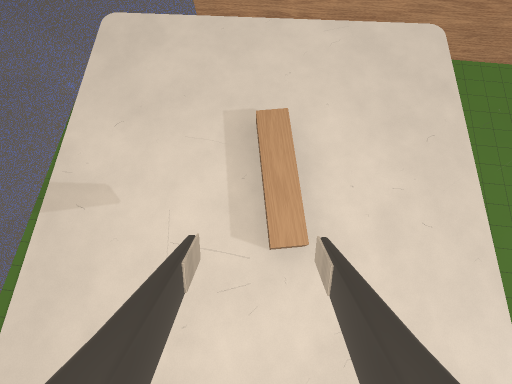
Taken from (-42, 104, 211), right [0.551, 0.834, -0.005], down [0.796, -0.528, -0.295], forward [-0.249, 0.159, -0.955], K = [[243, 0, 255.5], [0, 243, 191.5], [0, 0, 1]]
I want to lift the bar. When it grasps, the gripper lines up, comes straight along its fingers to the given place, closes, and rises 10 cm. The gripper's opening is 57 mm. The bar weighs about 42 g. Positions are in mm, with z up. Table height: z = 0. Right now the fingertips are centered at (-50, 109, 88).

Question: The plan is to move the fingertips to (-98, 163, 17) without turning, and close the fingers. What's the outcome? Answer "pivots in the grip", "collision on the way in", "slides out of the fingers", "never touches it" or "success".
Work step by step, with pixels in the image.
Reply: Open fingertips: (246, 170) and (313, 171)
Their height above the table: 17 mm
Way in: clear.
The fingers overlap it by 8 mm from their tips.
Width at the pads: 30 mm
Once gripped, the pads press on it about 10° from head-on.
Weight: about 42 g
Center of mass: (279, 175)
The pads can hold that.
Answer: success

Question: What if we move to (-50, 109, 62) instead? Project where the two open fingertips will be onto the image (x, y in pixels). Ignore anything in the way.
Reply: (209, 250) and (305, 251)

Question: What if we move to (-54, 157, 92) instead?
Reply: (275, 187) and (387, 188)

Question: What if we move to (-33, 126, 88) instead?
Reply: (247, 256) and (364, 258)

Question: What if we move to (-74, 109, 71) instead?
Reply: (186, 213) and (283, 215)

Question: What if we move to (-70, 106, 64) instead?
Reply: (187, 225) and (281, 226)

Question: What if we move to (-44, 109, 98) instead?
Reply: (202, 256) and (329, 259)

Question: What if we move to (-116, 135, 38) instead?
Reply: (201, 160) and (275, 161)

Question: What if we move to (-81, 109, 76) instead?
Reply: (178, 202) and (278, 204)
